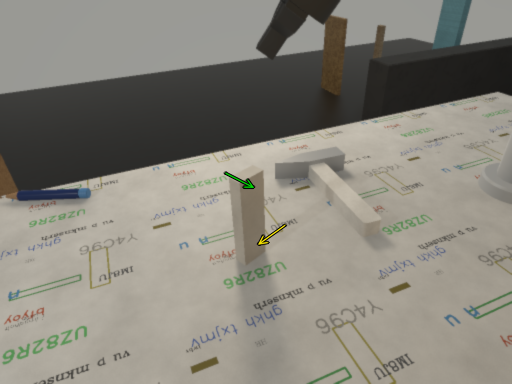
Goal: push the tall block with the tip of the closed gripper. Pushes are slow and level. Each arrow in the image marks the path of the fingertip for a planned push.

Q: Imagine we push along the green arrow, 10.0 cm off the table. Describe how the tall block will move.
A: It starts to tip over.
